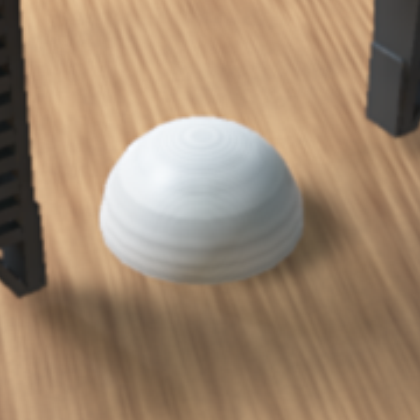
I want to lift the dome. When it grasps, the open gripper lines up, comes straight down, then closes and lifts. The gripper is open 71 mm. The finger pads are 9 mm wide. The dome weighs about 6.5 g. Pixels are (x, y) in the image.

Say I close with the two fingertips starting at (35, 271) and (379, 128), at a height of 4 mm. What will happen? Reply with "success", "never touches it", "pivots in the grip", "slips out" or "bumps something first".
success
